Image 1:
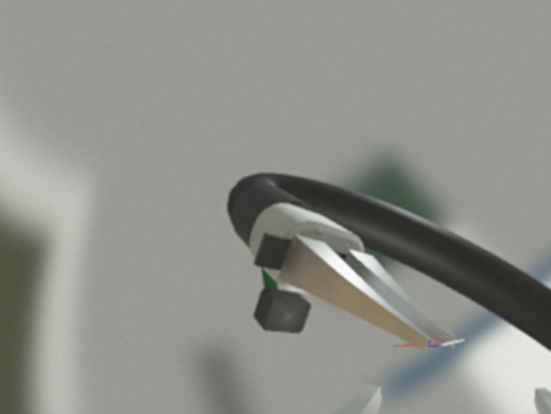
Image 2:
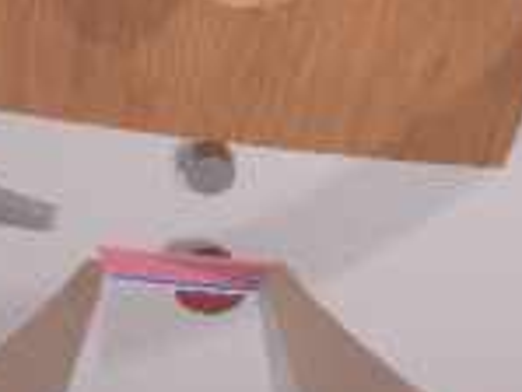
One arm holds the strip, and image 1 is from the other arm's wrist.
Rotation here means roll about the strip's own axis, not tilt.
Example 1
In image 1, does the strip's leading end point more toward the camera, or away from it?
Toward
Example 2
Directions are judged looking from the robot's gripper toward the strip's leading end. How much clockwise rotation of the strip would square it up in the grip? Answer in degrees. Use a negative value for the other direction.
-5
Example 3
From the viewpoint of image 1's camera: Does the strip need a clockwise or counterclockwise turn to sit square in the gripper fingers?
Clockwise
